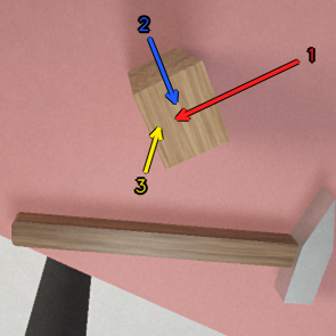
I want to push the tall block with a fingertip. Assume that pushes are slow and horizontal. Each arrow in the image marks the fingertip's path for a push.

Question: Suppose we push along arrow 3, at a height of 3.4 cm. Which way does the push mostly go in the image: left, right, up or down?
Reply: up

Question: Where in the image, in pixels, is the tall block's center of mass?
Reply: (171, 101)

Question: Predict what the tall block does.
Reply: It slides along with almost no turn.
